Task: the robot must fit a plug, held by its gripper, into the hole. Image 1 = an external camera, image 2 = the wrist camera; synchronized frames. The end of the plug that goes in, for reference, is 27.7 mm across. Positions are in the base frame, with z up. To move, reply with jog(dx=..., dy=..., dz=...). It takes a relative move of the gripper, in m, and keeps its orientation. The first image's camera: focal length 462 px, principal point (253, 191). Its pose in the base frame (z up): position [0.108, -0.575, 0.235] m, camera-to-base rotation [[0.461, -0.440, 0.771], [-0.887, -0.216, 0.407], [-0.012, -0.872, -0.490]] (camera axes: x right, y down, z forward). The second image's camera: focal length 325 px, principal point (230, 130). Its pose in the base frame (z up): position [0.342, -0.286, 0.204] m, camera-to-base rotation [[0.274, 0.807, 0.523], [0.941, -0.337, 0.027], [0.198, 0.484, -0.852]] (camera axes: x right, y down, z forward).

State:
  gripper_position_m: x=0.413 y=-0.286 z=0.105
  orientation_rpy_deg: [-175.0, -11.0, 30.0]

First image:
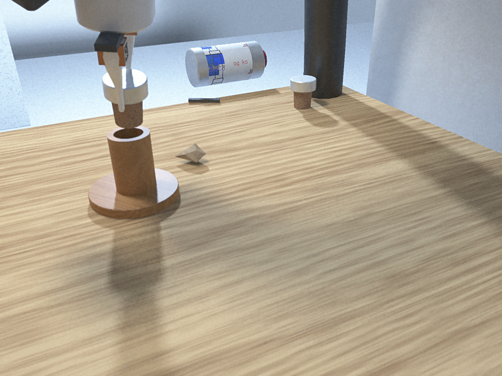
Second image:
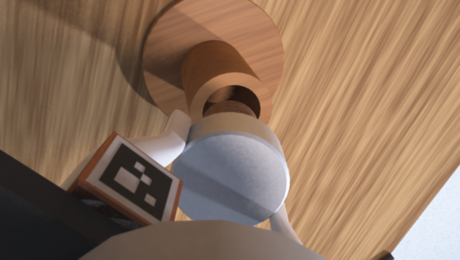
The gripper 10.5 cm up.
jog(dx=0.000, dy=0.000, dz=0.105)
